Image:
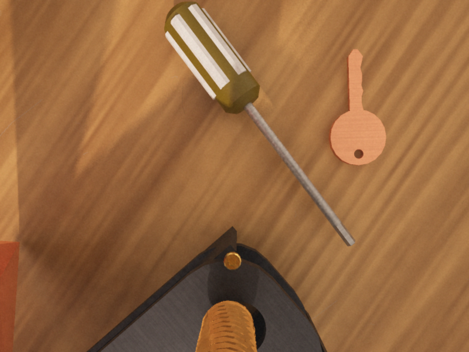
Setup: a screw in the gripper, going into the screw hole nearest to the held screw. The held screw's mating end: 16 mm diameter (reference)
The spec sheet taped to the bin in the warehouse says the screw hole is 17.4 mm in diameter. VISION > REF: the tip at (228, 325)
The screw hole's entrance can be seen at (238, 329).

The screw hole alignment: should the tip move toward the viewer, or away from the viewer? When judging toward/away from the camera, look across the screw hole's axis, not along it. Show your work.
Tip at (228, 325), screw hole at (238, 329)
Gap along the axis ≈ 3.8 mm
Pushed straight in, it lands at (228, 319)
Its miss has a component of 9.1 px toward the viewer
Scale that way ≈ 3.18 px/mm
Offset = 9.1 / 3.18 = 2.9 mm
Final answer: away
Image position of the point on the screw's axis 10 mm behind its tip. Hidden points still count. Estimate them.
(227, 343)
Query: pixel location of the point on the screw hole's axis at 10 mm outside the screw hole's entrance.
(238, 346)
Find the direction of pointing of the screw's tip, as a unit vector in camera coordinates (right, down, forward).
[0.01, -0.01, 1.00]
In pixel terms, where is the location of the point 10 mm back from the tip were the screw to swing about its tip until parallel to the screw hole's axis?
(227, 343)
